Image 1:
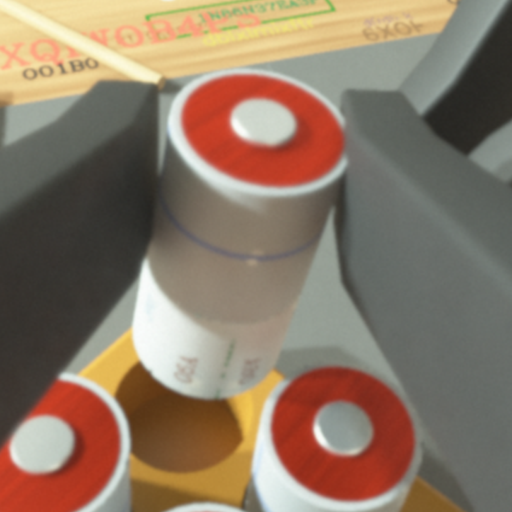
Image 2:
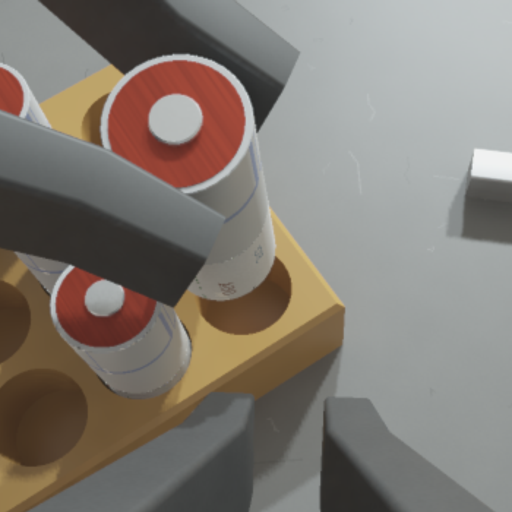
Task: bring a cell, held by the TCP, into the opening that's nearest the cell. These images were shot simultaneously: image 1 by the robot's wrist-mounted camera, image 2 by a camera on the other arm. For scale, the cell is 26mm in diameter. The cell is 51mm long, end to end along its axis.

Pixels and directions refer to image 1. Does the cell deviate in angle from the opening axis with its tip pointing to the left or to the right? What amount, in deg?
6 degrees left
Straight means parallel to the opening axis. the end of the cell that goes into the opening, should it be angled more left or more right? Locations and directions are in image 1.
right
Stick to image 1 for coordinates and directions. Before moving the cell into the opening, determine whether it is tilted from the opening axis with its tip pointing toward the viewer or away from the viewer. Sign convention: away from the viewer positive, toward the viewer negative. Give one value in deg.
-2
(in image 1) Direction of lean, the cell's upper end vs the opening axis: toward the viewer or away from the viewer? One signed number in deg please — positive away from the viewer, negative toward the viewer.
2
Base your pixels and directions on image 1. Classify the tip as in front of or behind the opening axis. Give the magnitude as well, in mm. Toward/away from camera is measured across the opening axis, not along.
0.8 mm in front
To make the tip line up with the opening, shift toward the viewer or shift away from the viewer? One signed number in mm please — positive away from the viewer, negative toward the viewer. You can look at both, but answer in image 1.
0.8
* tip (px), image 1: [207, 334]
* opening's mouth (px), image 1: [182, 406]
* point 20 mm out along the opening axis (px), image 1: [186, 350]
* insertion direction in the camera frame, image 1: [-0.11, 0.71, 0.70]
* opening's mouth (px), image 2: [242, 289]
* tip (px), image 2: [221, 249]
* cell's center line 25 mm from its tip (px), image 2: [203, 197]
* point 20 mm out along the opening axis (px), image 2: [233, 252]
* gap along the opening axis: 26.8 mm
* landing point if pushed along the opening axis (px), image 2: [236, 299]
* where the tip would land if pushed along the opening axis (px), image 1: [200, 411]
